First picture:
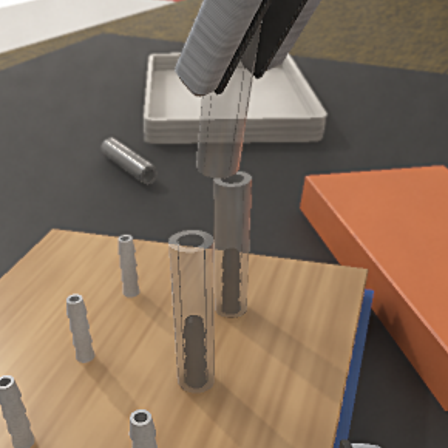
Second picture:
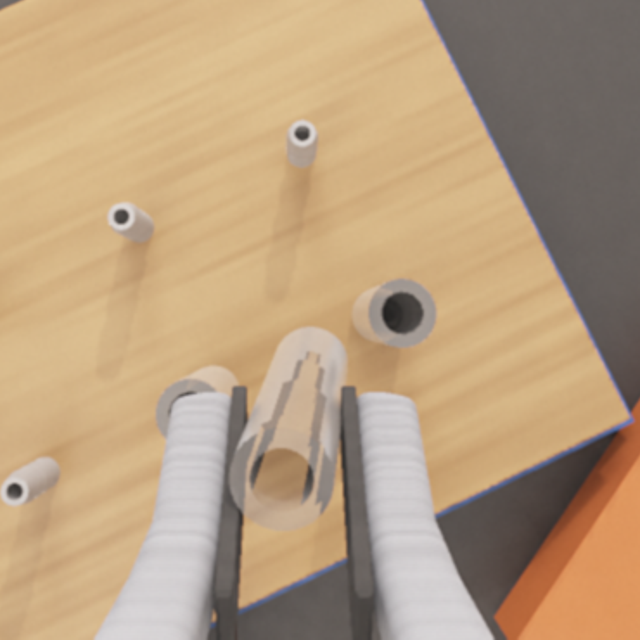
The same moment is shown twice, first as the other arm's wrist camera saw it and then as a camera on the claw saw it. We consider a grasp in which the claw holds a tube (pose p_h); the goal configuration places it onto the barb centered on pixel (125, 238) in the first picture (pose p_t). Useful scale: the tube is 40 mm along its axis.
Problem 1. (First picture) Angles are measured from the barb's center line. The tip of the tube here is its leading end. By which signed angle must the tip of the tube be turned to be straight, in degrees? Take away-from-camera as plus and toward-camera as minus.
-12°
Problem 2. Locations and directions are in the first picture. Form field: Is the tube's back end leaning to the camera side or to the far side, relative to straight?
The back end leans 12° to the camera side.
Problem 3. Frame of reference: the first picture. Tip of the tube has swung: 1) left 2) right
1
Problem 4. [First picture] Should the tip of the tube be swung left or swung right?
It should be swung right.
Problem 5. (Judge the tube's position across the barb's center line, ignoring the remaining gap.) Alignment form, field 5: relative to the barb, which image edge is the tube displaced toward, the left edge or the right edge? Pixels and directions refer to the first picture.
Right edge
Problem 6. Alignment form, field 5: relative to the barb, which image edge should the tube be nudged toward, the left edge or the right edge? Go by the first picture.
Left edge
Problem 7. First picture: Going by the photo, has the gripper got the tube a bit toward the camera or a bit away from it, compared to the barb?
A bit toward the camera, 25.0 mm.
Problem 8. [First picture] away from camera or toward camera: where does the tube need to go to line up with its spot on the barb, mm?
away from camera, 25.0 mm
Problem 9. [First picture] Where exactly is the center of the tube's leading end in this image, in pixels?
(217, 166)
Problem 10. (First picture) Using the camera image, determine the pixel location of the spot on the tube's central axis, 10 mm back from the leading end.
(222, 124)
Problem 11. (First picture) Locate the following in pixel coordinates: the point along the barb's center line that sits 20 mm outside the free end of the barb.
(117, 172)
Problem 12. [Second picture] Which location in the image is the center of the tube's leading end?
(311, 362)
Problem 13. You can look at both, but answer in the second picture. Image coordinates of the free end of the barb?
(302, 133)
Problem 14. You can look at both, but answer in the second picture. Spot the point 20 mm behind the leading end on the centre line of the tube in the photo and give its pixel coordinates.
(298, 411)
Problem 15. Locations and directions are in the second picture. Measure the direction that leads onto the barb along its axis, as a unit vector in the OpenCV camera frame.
[0.00, 0.14, 0.99]
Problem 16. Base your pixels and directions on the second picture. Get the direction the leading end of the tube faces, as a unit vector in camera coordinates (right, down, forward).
[0.08, -0.07, 0.99]
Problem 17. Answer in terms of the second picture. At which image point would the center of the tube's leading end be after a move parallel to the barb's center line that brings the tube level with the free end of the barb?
(308, 355)
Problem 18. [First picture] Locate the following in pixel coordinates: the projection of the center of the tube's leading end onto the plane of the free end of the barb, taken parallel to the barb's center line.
(217, 280)
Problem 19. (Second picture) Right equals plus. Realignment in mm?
-0.8 mm
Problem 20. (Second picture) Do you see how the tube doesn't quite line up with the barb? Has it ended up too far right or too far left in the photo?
It's ended up too far right.
